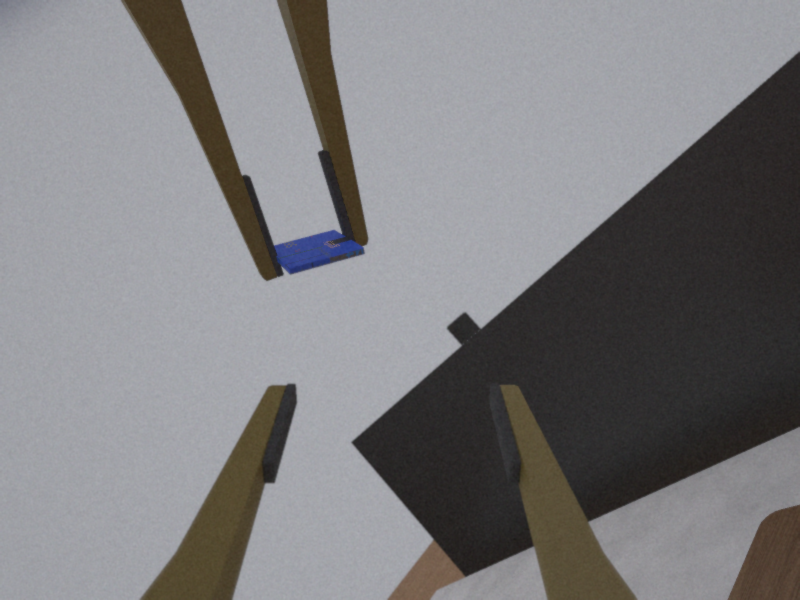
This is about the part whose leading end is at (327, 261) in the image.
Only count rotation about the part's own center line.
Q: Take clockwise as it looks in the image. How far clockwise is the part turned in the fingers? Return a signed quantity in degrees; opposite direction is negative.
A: +5
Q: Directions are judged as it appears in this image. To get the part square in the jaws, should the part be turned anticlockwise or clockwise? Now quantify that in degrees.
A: Anticlockwise, 5 degrees
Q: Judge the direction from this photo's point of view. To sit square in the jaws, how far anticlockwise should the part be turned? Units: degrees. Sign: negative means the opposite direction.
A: +5
